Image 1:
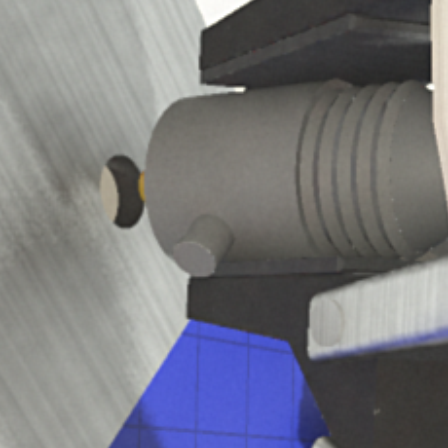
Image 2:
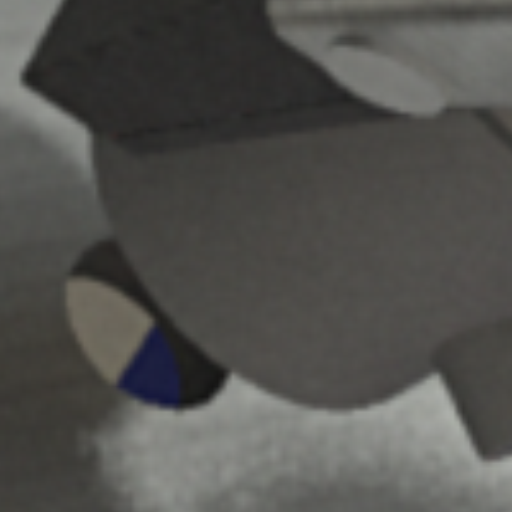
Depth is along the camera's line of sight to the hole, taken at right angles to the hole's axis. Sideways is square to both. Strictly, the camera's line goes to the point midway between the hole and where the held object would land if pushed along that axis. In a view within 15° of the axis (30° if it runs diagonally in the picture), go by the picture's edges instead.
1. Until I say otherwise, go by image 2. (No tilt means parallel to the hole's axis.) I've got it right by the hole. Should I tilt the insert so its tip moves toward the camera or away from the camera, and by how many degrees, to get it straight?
Tip away from the camera, 3.9°
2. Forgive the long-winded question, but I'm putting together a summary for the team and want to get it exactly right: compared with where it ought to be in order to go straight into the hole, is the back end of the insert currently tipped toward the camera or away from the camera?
Away
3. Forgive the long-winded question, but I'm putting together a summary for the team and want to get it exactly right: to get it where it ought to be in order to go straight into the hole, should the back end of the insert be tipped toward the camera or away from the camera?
Toward
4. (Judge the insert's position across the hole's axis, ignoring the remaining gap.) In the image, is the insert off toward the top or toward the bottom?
Top
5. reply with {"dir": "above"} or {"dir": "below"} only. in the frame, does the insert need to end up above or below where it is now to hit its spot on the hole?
{"dir": "below"}
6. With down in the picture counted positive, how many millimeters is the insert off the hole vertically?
-1 mm
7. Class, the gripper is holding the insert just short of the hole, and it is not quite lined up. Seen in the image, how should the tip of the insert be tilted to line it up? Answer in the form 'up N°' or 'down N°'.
down 3.0°
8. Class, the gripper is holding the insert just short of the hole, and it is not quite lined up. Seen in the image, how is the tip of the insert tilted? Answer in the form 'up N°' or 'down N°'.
up 3.0°
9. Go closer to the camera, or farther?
Closer.
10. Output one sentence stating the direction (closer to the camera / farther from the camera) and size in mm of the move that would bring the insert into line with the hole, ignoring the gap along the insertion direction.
Move it 1 mm closer to the camera.
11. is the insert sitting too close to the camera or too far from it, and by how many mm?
too far from the camera, 1 mm
